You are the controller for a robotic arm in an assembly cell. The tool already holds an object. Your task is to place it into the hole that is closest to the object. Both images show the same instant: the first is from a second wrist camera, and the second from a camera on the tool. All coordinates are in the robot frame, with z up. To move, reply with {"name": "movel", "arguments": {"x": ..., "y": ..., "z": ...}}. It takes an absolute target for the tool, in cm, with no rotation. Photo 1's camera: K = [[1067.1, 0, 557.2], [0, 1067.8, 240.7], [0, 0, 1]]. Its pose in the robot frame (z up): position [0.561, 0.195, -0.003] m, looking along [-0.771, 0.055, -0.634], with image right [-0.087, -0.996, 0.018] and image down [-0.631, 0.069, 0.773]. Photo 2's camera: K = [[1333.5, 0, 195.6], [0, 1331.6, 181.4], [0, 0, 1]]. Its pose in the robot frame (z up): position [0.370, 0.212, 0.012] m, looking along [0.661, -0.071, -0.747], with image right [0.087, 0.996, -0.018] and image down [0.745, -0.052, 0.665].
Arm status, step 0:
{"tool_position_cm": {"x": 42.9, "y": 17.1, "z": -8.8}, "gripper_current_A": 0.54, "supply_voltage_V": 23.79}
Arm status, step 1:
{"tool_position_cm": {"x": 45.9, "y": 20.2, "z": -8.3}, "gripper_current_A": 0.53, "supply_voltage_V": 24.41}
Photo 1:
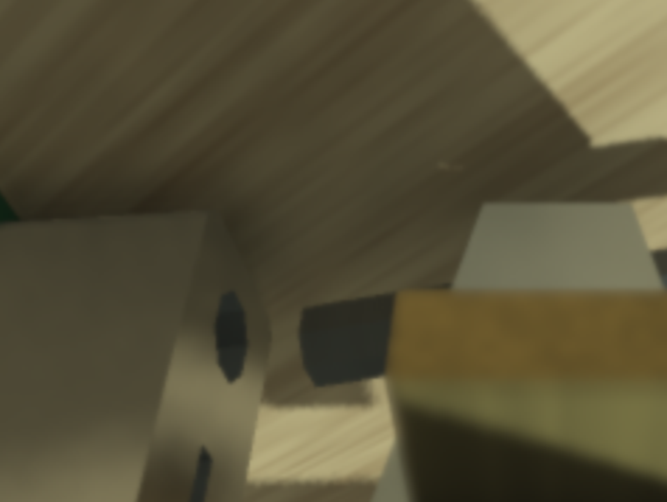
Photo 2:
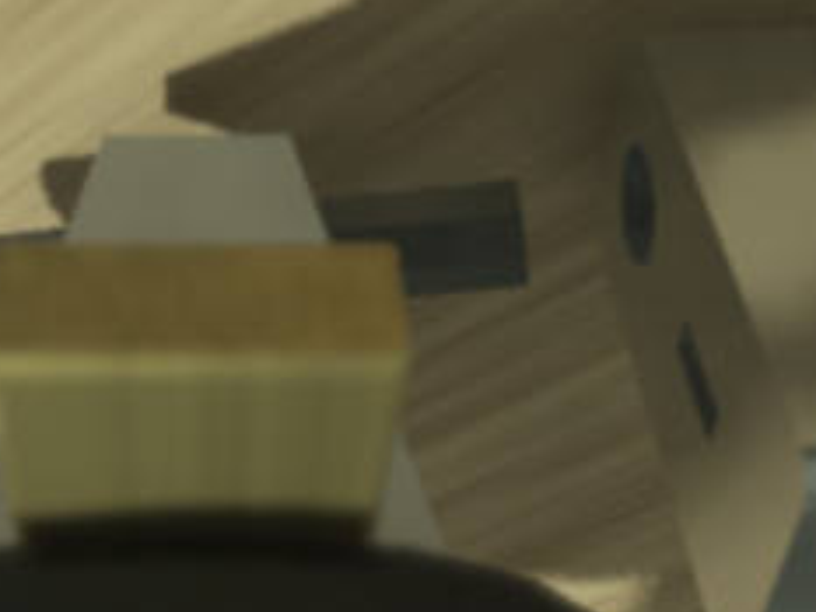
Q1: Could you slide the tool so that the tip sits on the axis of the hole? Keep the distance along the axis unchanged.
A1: {"name": "movel", "arguments": {"x": 45.8, "y": 20.2, "z": -8.5}}
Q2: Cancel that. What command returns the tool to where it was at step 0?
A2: {"name": "movel", "arguments": {"x": 42.9, "y": 17.1, "z": -8.8}}
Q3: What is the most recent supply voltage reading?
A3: 24.41 V
